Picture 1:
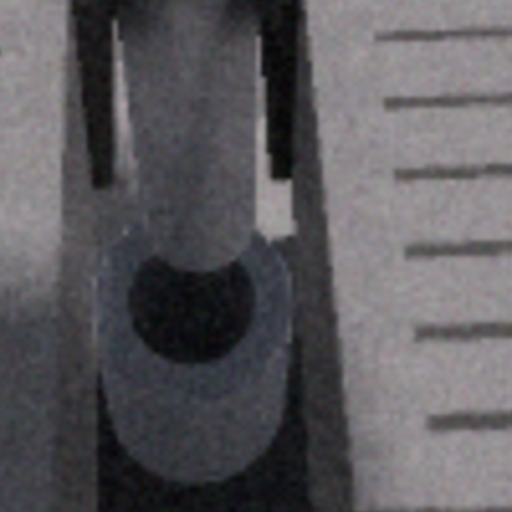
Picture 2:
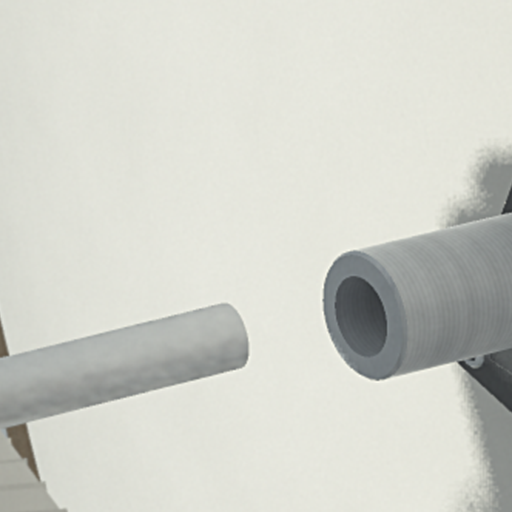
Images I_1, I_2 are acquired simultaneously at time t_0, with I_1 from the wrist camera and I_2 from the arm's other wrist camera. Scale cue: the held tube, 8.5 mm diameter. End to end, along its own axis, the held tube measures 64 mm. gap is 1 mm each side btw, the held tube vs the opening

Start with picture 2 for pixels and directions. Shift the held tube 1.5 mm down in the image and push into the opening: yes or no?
Yes. It's already straight, so go ahead.
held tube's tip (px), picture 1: [199, 217]
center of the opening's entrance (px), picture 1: [192, 301]
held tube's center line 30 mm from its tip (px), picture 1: [190, 56]
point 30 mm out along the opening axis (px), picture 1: [186, 170]
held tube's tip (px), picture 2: [231, 335]
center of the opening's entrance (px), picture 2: [360, 316]
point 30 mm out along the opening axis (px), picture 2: [132, 372]
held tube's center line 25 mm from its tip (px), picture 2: [39, 383]
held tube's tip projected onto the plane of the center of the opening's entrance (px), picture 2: [356, 305]
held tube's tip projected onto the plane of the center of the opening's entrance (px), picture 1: [201, 285]
